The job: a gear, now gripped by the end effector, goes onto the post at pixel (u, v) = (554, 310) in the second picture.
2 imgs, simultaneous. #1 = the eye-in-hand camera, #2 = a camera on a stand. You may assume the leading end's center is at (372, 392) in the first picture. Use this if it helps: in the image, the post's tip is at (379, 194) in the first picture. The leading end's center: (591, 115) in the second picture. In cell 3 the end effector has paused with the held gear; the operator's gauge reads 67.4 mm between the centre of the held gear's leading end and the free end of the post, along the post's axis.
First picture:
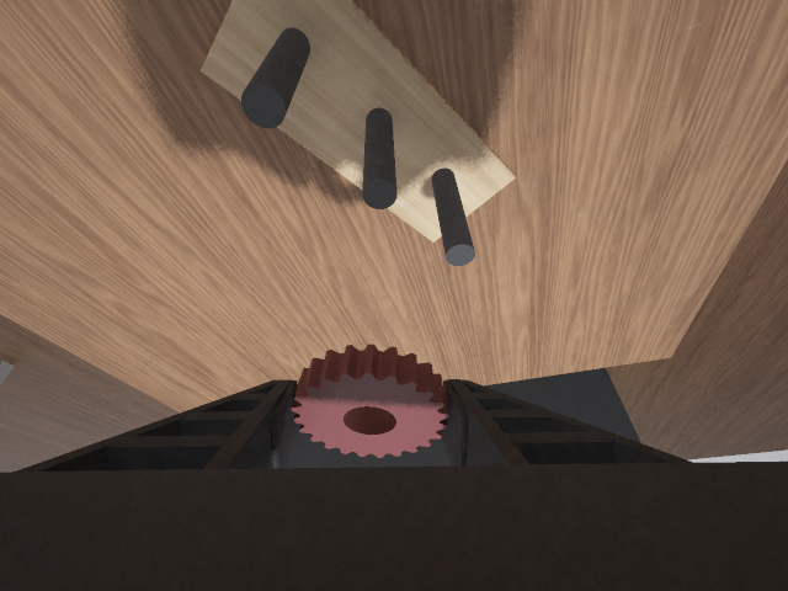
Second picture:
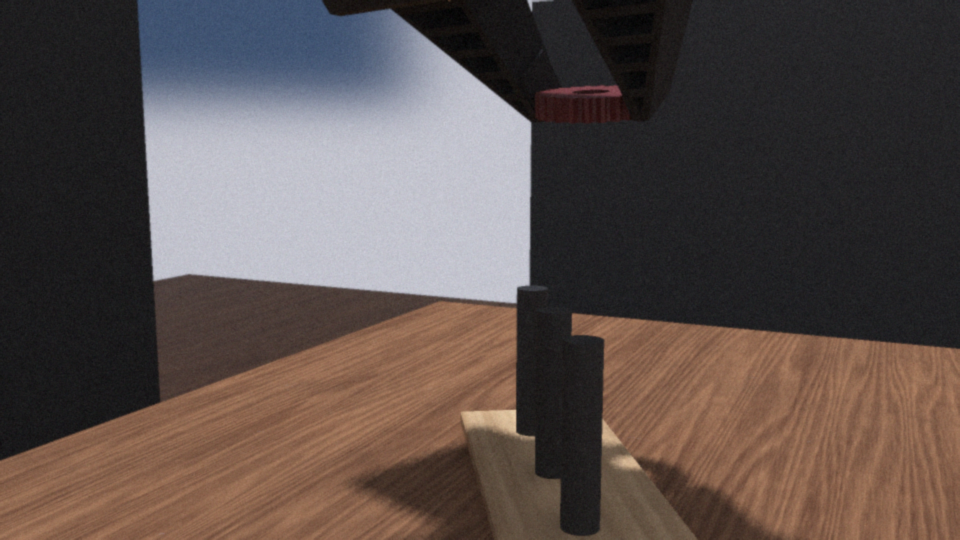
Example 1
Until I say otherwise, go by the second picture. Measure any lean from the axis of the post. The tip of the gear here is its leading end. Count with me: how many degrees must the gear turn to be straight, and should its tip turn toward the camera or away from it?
9 degrees, toward the camera.
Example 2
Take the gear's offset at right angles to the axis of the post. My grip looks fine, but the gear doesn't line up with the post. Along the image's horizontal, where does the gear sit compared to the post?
To the right of it.
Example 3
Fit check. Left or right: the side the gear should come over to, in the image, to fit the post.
Left
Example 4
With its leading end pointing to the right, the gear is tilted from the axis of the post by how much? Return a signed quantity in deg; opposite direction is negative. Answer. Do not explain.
2
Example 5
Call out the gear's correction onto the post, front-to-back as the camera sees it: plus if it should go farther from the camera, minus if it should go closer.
-11.7 mm
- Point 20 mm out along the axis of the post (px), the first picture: (380, 230)
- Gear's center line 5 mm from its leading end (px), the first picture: (370, 409)
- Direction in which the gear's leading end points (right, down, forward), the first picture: [0.04, -0.65, 0.76]
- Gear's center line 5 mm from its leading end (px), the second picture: (590, 101)
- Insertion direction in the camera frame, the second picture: [0.00, 0.99, 0.15]
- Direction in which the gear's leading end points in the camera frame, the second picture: [0.05, 0.95, 0.30]
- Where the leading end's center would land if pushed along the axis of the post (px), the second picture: (587, 304)
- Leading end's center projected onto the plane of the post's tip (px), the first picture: (373, 231)
